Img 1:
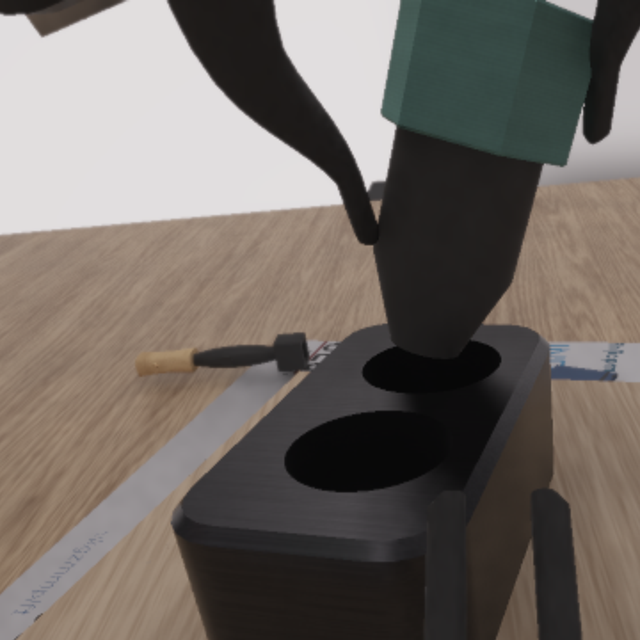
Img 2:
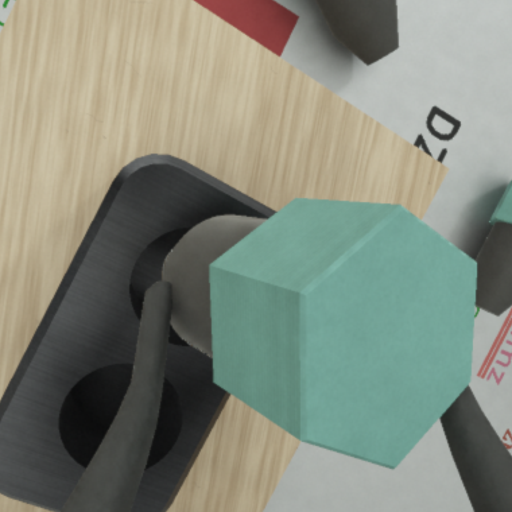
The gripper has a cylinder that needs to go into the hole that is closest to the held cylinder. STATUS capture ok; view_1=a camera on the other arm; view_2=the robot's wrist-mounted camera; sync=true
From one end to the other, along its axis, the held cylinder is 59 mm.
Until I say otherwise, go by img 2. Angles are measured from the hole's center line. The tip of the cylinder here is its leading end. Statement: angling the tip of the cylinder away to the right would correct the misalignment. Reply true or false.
true
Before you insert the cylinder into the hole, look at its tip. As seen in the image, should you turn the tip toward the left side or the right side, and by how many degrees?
The right side, 19 degrees
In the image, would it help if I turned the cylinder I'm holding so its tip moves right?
Yes
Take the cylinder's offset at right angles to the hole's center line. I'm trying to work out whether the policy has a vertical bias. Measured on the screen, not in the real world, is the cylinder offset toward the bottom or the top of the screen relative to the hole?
Top
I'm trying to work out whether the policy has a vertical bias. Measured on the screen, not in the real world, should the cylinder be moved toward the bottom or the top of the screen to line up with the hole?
Bottom
